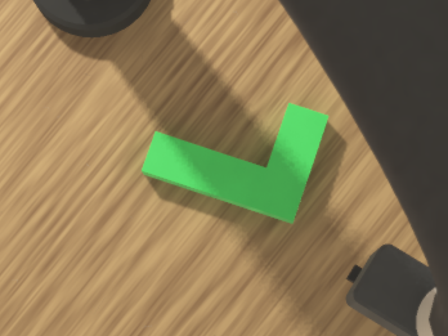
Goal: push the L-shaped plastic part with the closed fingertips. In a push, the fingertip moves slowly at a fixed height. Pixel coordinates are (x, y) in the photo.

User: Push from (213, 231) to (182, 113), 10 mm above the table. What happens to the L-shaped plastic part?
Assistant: It slides, and turns clockwise by about 40° (seen from above).
